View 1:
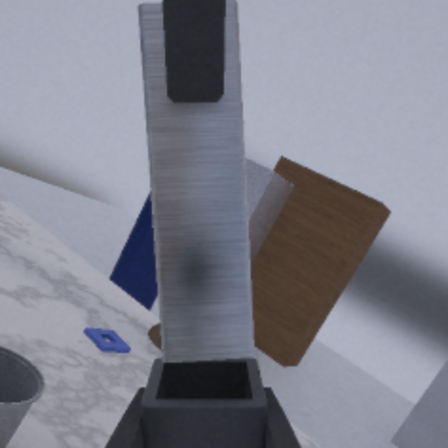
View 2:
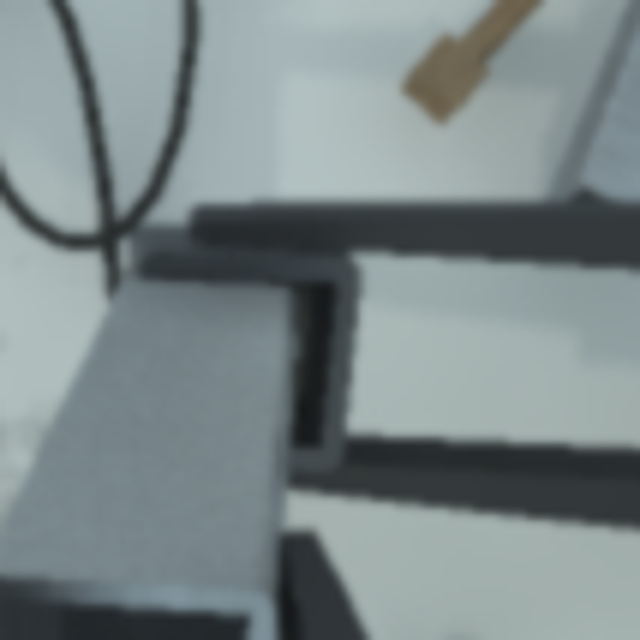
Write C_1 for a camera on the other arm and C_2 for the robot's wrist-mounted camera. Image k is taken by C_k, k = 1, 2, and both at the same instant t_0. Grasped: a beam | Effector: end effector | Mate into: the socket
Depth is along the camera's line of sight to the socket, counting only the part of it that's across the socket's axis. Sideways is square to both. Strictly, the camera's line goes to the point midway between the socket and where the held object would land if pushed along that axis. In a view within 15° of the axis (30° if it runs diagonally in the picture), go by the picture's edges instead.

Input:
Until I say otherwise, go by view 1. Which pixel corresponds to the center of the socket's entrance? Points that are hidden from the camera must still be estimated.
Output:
[204, 378]

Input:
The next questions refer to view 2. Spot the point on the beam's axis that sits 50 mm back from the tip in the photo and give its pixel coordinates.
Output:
[175, 487]

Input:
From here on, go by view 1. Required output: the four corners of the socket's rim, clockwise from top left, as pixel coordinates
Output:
[164, 361], [246, 361], [253, 399], [155, 399]

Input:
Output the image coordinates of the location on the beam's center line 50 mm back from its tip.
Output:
[198, 207]

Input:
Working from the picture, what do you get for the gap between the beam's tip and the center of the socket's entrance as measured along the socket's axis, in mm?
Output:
7 mm

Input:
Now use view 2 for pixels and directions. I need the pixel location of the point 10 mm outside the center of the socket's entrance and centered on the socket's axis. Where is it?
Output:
[253, 380]

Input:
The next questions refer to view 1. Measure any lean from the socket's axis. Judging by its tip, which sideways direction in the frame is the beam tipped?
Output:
Right

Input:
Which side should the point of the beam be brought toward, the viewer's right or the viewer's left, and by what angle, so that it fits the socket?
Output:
The viewer's left, 3°

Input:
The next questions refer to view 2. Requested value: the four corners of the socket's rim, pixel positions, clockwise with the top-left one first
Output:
[163, 274], [338, 282], [321, 449], [151, 443]

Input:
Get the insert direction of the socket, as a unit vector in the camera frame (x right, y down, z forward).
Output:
[-0.11, -0.24, 0.96]

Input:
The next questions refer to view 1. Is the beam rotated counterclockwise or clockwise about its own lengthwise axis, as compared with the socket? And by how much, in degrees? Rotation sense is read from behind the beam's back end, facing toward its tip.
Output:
counterclockwise, 3°

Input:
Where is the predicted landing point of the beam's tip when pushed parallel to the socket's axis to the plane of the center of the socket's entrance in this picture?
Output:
[207, 369]

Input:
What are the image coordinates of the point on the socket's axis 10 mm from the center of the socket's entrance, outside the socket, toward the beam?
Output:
[204, 351]

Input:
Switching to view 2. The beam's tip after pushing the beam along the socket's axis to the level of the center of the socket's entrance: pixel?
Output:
[199, 357]

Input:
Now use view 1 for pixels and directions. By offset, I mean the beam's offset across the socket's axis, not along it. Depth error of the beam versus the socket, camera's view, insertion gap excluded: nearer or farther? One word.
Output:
farther

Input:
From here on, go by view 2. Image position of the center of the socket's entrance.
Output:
[244, 363]

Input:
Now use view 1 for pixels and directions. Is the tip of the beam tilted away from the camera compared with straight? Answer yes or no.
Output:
no

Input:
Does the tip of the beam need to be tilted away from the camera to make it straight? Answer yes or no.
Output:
yes

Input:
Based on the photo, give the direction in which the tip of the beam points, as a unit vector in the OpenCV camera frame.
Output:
[0.06, 0.99, 0.12]

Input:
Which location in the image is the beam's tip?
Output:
[207, 351]

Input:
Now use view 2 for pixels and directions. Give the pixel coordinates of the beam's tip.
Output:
[204, 368]

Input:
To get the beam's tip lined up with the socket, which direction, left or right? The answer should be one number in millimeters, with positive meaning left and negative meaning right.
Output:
-6
